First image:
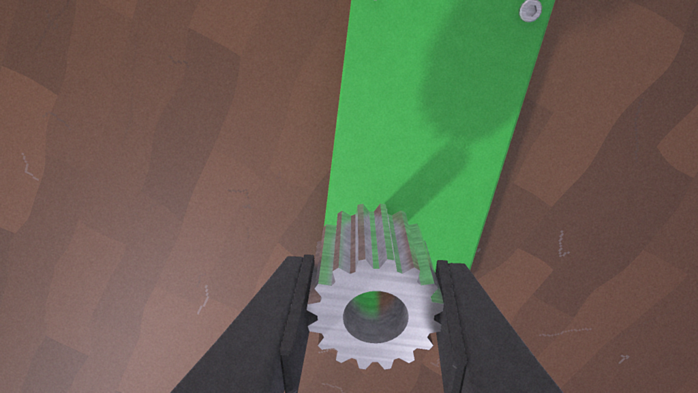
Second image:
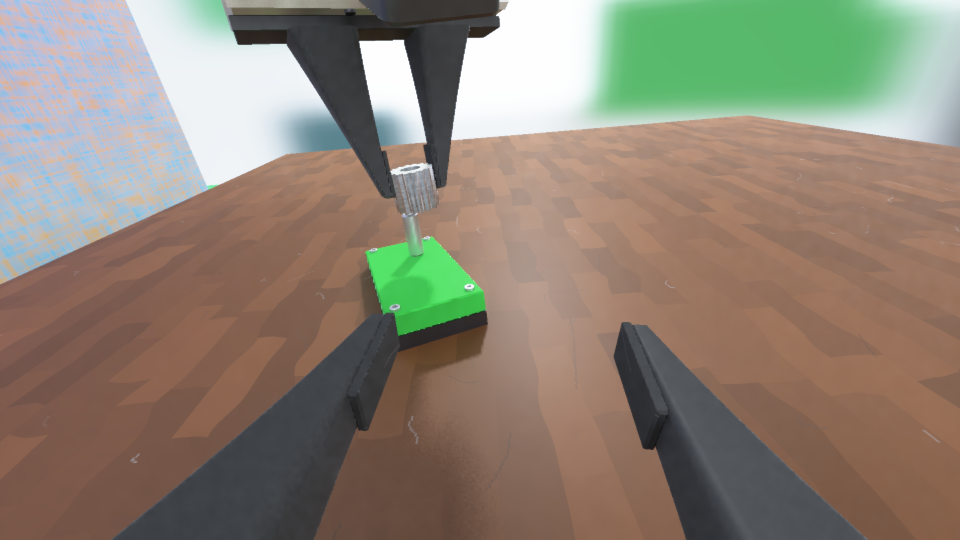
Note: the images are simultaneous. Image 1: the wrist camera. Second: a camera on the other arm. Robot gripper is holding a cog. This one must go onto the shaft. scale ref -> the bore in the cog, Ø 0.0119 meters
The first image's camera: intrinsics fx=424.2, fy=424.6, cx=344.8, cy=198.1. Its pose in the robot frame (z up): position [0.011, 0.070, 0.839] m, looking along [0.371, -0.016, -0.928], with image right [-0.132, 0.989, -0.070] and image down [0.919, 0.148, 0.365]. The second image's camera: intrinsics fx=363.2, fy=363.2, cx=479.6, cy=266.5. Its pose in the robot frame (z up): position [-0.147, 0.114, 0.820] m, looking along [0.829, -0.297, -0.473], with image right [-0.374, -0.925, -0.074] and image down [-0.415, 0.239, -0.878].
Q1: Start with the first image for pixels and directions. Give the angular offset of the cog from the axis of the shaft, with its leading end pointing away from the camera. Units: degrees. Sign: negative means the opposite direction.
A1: 1.8
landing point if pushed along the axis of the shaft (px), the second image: (420, 215)
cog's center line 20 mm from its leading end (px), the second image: (411, 173)
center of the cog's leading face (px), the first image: (371, 252)
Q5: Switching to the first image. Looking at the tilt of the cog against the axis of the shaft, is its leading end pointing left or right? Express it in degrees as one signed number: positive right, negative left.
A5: -3.4
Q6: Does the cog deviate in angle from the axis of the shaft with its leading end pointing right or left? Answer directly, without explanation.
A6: left
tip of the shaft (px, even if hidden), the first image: (383, 279)
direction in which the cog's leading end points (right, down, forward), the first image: [0.02, -0.41, 0.91]
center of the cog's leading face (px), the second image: (418, 207)
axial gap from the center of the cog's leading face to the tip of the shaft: 5.0 mm
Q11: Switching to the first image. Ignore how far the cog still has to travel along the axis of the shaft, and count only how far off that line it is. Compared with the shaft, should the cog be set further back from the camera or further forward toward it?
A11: Further back
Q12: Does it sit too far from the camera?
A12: No.
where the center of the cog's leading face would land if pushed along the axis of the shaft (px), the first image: (371, 241)
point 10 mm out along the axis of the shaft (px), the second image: (406, 196)
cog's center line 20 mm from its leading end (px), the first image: (375, 309)
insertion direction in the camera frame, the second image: [0.10, 0.91, 0.40]
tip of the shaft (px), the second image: (409, 213)
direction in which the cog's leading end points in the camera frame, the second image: [0.14, 0.88, 0.45]
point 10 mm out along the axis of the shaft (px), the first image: (383, 305)
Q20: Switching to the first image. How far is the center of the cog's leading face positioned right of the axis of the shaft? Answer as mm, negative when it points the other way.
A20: -3.0
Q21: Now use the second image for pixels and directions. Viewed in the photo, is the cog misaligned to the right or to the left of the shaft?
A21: Right
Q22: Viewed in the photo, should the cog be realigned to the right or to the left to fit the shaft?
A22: Left
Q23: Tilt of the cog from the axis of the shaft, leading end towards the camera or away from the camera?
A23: away
